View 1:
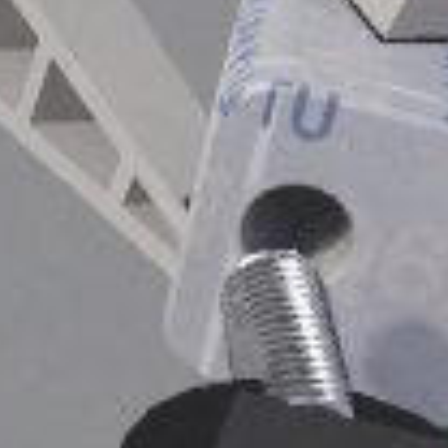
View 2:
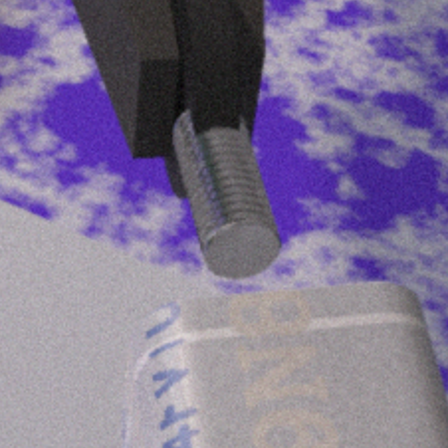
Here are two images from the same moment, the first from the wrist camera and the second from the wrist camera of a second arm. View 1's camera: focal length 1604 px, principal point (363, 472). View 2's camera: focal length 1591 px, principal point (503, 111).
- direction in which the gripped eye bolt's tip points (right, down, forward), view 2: [0.31, 0.61, -0.73]
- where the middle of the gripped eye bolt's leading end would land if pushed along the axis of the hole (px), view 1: (281, 233)

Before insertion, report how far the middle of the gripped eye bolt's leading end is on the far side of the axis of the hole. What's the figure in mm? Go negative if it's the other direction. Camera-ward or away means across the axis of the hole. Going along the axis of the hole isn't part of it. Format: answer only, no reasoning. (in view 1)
-0.2
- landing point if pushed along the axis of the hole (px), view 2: (259, 332)
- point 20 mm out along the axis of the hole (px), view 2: (225, 178)
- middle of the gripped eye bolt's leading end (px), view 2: (243, 252)
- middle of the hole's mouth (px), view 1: (297, 238)
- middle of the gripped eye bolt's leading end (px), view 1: (272, 293)
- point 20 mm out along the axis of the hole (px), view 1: (280, 374)
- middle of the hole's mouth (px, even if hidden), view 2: (257, 340)

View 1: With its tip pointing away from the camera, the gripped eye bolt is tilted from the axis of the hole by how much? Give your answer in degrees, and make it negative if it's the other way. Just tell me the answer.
-1
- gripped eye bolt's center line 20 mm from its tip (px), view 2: (207, 125)
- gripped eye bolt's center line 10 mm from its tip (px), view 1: (287, 368)

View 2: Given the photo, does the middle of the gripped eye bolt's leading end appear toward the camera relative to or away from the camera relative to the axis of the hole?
toward

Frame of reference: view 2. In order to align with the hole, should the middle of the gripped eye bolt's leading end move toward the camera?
no

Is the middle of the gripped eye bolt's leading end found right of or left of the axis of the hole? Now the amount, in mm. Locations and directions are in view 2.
right, 0.3 mm

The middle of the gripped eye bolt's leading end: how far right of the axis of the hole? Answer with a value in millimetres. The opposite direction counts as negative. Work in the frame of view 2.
0.3

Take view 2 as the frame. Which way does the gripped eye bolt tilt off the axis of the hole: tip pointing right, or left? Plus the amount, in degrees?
right, 3°
